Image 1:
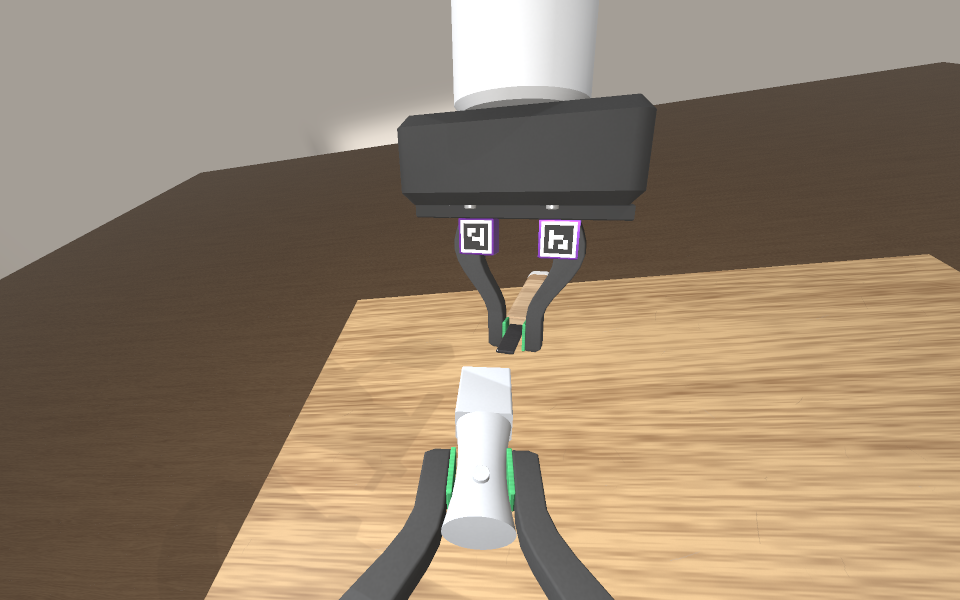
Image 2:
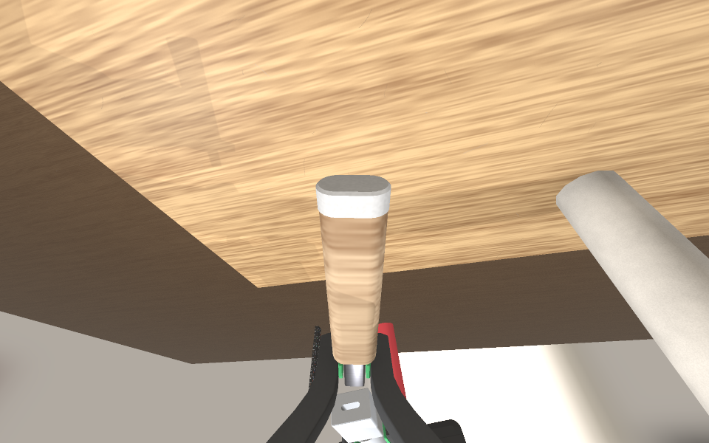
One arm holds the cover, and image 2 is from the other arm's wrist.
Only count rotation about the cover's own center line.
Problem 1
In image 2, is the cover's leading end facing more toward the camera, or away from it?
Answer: Toward
